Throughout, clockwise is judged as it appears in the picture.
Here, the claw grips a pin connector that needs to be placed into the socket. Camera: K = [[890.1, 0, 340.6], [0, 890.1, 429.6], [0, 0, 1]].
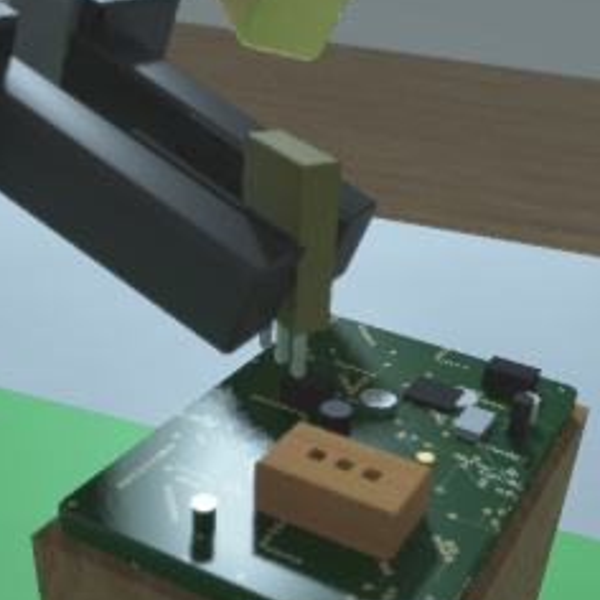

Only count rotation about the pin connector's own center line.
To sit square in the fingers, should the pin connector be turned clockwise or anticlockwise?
Anticlockwise
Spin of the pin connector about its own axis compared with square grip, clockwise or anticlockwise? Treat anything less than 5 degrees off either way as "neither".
Clockwise
